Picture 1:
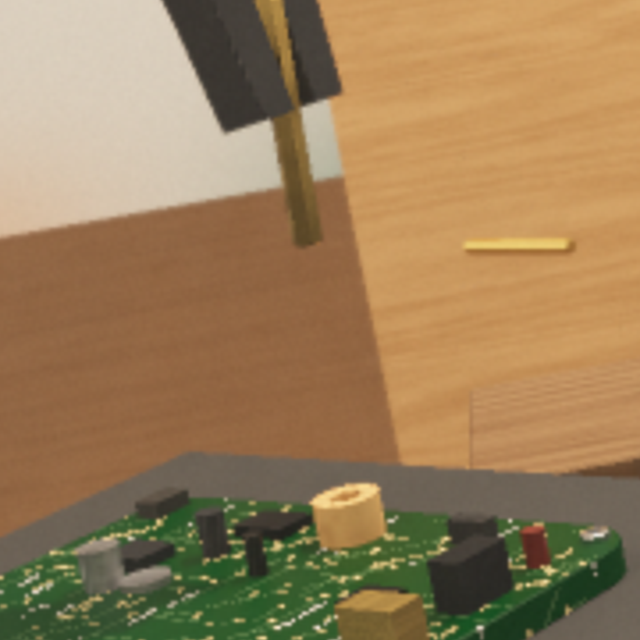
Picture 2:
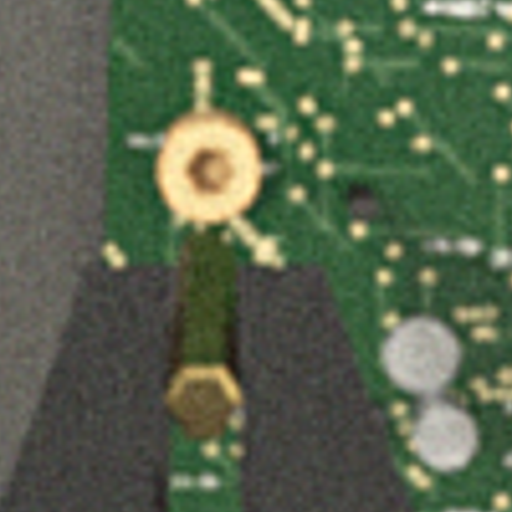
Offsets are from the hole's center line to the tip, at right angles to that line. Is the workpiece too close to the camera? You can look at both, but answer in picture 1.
Yes.
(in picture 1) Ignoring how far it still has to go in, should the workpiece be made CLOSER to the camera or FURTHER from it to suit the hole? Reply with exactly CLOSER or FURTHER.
FURTHER
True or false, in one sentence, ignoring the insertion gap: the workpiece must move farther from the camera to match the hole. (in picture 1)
True, it must move farther from the camera.
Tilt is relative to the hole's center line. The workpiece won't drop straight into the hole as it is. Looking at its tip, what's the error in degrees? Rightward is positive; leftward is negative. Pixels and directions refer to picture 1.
-2°
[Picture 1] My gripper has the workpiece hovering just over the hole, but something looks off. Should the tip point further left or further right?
Further right.
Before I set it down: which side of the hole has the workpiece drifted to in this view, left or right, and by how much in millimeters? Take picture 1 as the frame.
Right, 2.1 millimeters
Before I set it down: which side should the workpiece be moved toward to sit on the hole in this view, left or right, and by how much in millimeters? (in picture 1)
Left, 2.1 millimeters
